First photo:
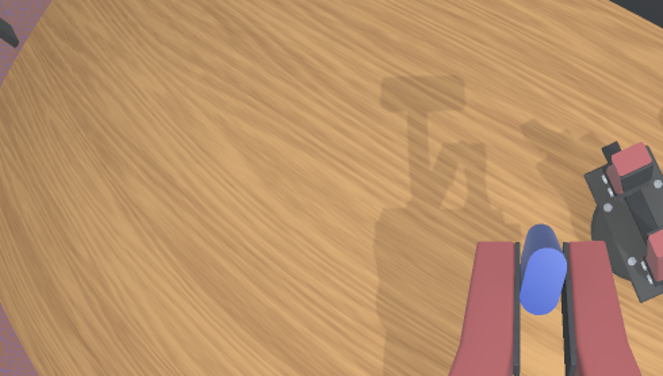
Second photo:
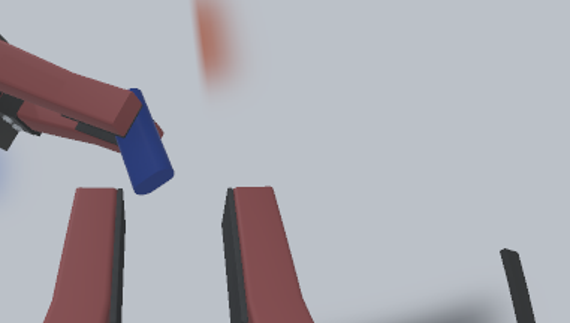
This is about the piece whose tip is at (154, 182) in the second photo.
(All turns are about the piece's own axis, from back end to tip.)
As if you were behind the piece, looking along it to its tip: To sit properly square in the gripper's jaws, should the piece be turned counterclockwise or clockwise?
Counterclockwise
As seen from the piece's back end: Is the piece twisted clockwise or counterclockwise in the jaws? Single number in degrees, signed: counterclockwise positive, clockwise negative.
-14
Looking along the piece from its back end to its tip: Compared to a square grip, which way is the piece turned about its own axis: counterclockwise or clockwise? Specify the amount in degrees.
Clockwise, 14°
